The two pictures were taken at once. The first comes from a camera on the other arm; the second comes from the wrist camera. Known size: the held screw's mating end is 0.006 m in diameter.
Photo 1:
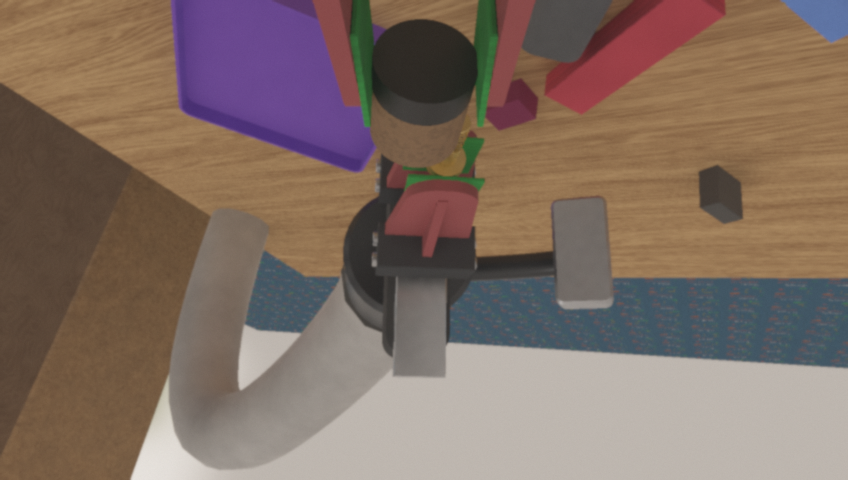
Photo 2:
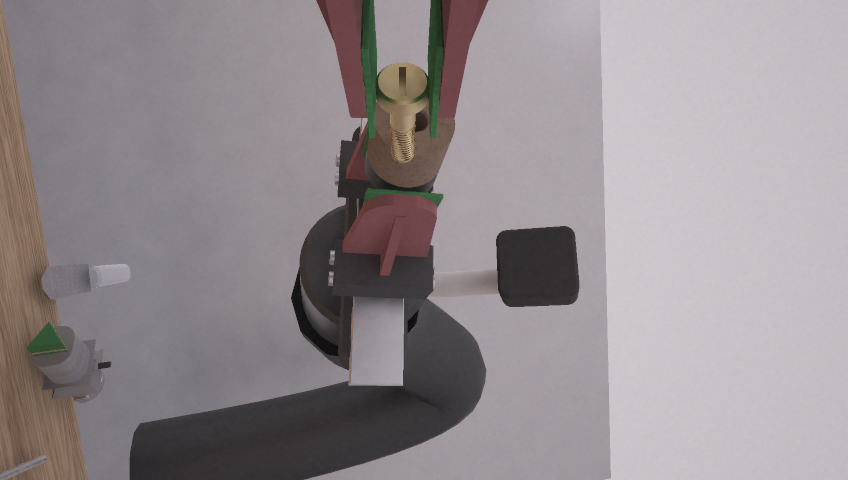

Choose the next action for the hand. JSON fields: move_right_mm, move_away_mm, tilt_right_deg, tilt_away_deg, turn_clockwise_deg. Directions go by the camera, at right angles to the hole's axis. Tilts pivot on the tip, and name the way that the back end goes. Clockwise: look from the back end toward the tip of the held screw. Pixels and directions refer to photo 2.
{"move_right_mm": 0.6, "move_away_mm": 11.8, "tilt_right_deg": 9, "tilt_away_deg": 2, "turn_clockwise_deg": 0}
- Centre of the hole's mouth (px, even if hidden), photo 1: (415, 128)
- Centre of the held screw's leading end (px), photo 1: (460, 121)
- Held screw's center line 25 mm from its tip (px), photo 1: (445, 161)
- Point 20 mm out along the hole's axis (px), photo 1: (408, 170)
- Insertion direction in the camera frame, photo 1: [0.11, -0.40, -0.91]
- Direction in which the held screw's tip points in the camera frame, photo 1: [0.11, -0.25, -0.96]
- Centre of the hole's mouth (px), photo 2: (414, 119)
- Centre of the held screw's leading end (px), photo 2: (402, 153)
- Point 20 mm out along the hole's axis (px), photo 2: (429, 66)
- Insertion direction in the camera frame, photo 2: [-0.19, 0.41, 0.89]
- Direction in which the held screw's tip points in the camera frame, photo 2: [-0.03, 0.42, 0.91]
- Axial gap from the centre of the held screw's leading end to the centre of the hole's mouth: 0.6 mm
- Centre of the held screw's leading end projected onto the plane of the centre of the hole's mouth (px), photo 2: (402, 154)
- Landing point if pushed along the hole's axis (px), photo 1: (460, 120)
